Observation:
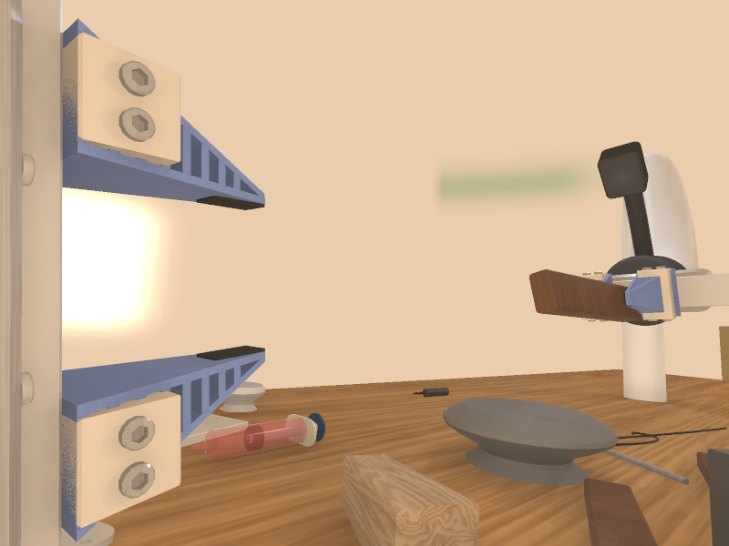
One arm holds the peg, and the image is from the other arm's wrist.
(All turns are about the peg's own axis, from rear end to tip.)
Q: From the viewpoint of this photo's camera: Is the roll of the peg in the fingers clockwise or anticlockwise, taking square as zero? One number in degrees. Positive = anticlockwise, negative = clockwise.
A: 10

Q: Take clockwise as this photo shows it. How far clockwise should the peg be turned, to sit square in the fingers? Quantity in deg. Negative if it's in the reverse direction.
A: 10

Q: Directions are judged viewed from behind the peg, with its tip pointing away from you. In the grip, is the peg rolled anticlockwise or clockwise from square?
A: Clockwise
